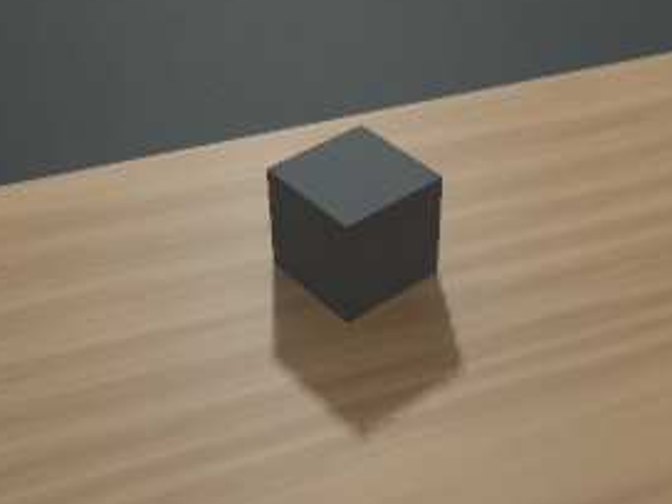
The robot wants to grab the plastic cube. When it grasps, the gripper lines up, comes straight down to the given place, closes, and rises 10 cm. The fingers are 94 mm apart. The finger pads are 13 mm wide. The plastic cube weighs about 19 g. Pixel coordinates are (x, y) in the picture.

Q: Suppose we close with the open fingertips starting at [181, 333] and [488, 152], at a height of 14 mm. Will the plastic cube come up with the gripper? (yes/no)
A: yes
